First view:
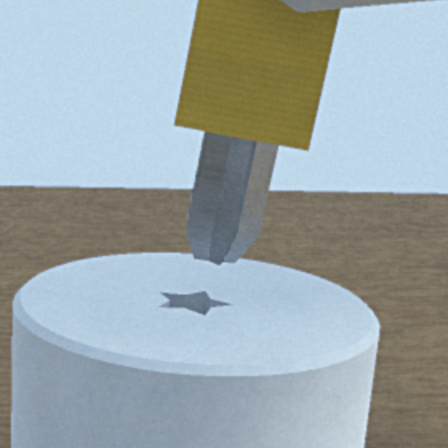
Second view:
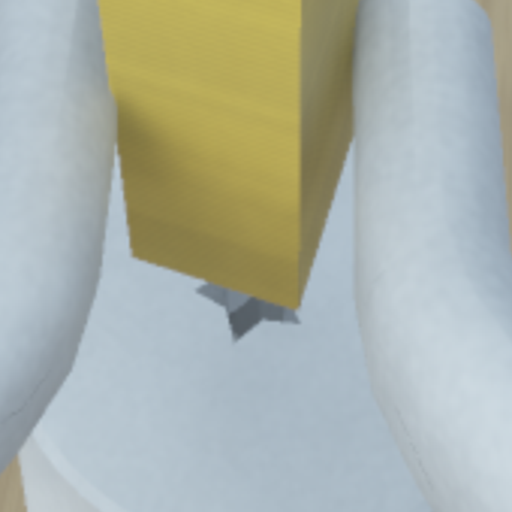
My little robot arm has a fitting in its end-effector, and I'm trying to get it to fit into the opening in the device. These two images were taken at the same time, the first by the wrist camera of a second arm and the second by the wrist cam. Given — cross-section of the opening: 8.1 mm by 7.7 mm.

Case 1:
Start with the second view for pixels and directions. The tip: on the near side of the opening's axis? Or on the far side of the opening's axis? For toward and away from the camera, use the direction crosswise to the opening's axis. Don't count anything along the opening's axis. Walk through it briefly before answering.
The second view: tip at (247, 278), opening at (252, 291)
The first view: tip at (212, 258), opening at (192, 301)
Let g be the gap along the axis, d the offset away from the second view's camera, and s the offset to the right in the second view
s ≈ -0.3 mm
In the second view it looks 0.9 mm out along the axis: 0.5 g + 0.87 d = 0.9
In the first view it looks 4.5 mm out along the axis: 0.95 g - 0.09 d + 0.3 s = 4.5
Solving: g = 4.7 mm, d = -1.7 mm
Final answer: near side
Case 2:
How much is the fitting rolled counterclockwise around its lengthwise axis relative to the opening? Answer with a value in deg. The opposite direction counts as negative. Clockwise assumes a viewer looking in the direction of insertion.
0
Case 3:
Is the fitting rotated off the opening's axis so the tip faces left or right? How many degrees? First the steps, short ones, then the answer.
Tip at (247, 278)
30 mm back along its center line: (240, 63)
If it were straight, that would be at (254, 8)
The difference has a component of 12.6 px left
At about 17.21 px/mm, that's 12.6 / 17.21 = 0.7 mm
Its back end leans asin(0.7 / 30) = 1° that way, so its tip points right
Final answer: right, 1°
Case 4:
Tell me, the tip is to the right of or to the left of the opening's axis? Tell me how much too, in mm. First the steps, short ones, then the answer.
Tip at (247, 278), opening at (252, 291)
Gap along the axis ≈ 4.6 mm
Pushed straight in, it lands at (247, 312)
Its miss has a component of 4.6 px left
Scale that way ≈ 14.01 px/mm
Offset = 4.6 / 14.01 = 0.3 mm
Final answer: left, 0.3 mm
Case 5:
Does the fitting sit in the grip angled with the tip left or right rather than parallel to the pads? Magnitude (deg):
right, 3°
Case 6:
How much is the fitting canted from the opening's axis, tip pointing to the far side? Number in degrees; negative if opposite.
7
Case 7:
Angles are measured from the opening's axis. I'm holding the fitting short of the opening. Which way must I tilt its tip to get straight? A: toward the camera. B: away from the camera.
A
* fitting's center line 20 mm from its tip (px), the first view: (254, 57)
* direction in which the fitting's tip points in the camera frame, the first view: [-0.18, 0.93, 0.31]
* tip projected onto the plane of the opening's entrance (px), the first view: (209, 302)
